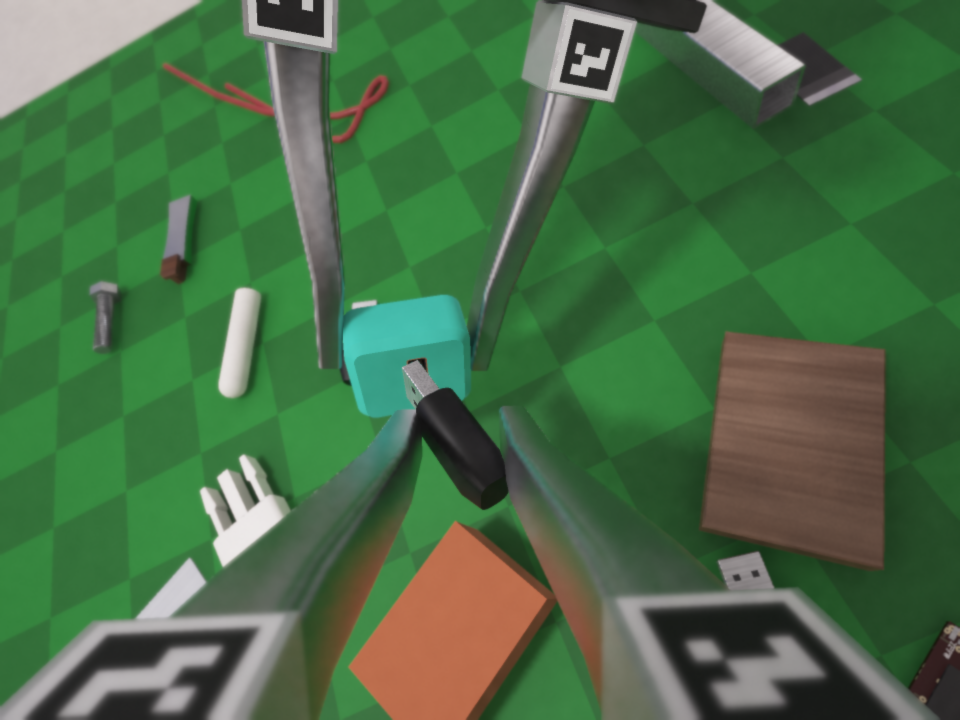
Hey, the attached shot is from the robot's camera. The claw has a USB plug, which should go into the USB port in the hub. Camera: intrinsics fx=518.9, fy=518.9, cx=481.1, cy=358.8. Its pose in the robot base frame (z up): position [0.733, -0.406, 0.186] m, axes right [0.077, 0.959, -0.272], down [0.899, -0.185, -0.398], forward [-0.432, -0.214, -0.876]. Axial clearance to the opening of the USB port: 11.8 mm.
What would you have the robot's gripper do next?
Swing the USB plug's tail end 20° left, pivoting on its tip. Move the USB plug 2.0 mm right and 12.0 mm away from the camera. Then push it straight in.
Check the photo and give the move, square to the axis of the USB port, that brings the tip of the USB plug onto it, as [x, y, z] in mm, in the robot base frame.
[3.2, -1.2, -11.7]
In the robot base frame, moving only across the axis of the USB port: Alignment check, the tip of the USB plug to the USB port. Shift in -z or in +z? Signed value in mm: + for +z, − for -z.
-11.7
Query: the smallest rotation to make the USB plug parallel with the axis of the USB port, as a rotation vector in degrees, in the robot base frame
[6, -6, -18]
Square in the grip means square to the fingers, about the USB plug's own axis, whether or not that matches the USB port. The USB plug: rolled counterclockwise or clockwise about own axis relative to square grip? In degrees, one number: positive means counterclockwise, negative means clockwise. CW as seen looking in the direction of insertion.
0
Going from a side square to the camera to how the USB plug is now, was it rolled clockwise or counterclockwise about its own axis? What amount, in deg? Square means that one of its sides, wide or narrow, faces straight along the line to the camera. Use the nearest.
Clockwise, 17°
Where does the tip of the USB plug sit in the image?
[411, 378]
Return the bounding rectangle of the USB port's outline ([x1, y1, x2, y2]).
[407, 357, 428, 389]
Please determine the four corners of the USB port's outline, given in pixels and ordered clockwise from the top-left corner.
[407, 360], [425, 357], [428, 386], [411, 389]
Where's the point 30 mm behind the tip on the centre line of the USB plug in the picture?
[474, 465]
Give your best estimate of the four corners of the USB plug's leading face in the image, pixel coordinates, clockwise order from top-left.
[401, 366], [417, 359], [421, 389], [406, 396]
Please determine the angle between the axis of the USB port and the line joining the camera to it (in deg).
48°
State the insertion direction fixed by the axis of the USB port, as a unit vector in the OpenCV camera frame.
[-0.23, -0.71, 0.66]
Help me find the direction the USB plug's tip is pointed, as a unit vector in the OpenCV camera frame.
[-0.54, -0.62, 0.56]
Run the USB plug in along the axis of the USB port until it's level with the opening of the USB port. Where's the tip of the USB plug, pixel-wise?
[405, 346]
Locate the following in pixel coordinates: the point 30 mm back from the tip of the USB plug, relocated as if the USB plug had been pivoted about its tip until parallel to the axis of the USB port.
[431, 480]
